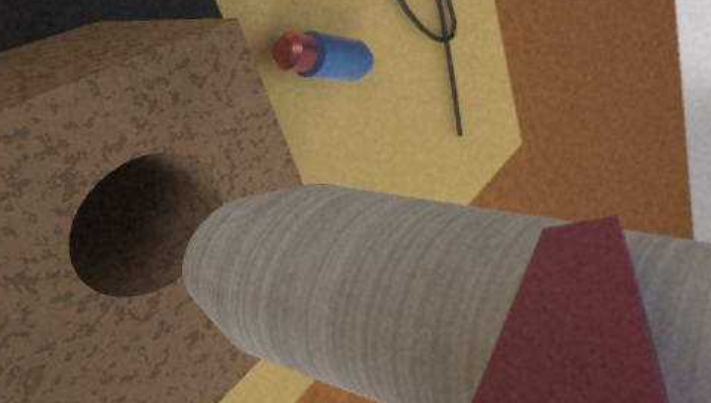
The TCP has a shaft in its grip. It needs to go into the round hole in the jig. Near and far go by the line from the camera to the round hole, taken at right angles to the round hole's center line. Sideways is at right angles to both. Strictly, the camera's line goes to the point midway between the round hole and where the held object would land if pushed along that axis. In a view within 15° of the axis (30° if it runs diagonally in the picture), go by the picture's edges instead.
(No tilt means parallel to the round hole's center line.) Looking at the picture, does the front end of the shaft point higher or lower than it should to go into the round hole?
higher
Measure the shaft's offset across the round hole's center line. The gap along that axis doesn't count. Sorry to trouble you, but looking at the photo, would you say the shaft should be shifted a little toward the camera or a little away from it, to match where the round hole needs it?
away
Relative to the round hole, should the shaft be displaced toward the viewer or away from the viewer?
Away from the viewer
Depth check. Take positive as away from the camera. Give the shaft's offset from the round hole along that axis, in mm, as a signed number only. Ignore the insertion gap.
-1.1
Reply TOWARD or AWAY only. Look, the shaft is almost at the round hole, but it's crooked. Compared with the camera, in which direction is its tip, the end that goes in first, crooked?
AWAY
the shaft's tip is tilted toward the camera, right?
no
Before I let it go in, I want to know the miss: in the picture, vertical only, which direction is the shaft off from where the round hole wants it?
Down
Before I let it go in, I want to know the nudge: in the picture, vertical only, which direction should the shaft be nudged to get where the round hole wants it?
Up
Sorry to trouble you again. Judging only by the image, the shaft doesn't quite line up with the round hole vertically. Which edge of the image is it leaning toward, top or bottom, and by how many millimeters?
Bottom, 2.8 mm
